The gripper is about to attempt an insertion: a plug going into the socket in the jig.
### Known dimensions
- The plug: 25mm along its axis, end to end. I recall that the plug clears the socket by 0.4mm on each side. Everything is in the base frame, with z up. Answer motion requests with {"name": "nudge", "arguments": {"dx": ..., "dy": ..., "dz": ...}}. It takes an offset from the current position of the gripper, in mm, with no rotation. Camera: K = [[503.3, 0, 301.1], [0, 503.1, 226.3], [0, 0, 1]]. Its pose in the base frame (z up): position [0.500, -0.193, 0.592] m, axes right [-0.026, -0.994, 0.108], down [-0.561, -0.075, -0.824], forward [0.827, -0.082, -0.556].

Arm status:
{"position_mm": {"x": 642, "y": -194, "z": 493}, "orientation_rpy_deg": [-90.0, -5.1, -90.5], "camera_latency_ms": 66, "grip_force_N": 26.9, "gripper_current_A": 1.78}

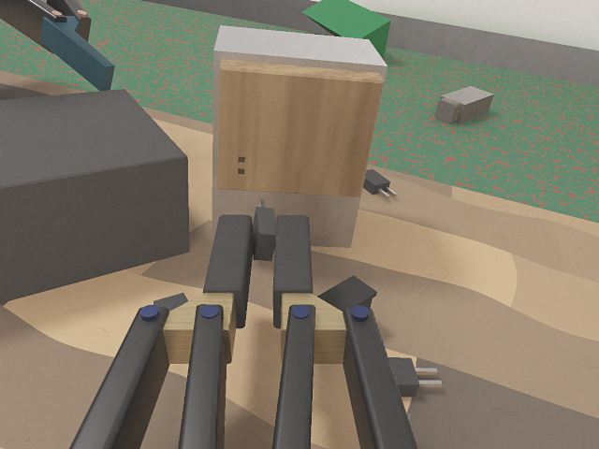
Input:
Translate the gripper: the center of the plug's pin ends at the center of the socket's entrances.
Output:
{"name": "nudge", "arguments": {"dx": 15, "dy": 8, "dz": 8}}
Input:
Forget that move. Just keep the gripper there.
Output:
{"name": "nudge", "arguments": {"dx": 0, "dy": 0, "dz": 0}}
